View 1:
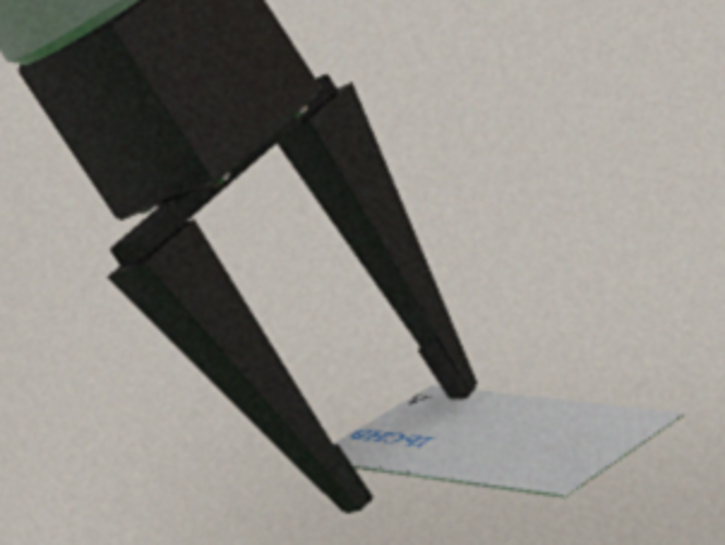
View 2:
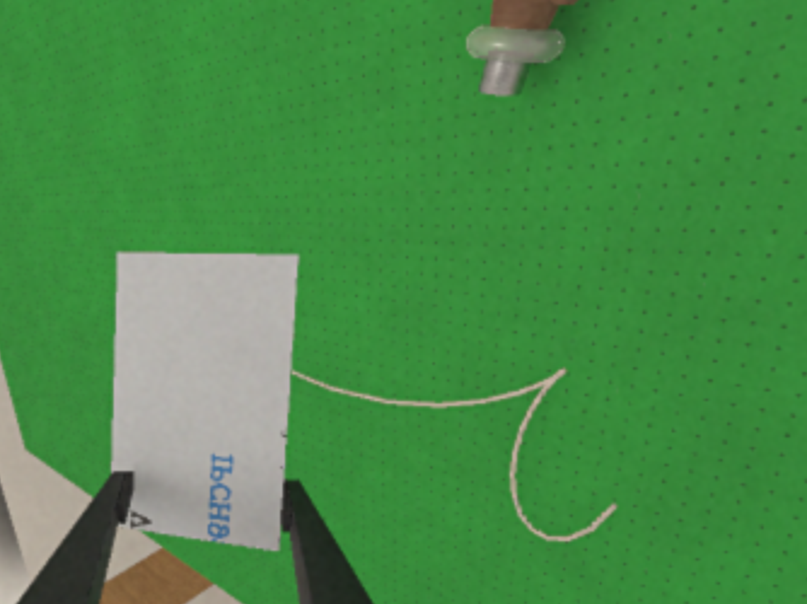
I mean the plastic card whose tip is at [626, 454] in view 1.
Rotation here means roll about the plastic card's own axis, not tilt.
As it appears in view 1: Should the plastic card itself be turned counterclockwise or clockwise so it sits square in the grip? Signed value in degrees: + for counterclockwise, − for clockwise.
+13.6
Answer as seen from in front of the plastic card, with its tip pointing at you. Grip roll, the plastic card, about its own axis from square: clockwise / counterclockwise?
Clockwise
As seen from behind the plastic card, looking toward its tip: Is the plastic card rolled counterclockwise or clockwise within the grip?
Counterclockwise
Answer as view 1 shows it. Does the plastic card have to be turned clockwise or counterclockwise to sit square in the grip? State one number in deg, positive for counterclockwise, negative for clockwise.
+13.6
